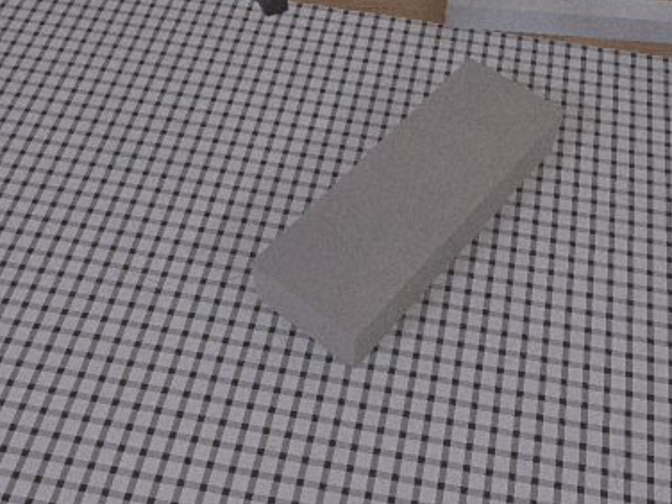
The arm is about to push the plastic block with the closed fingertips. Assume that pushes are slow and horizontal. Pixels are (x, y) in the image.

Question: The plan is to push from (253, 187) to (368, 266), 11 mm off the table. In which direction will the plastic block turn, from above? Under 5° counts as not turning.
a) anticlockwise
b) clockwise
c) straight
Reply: a
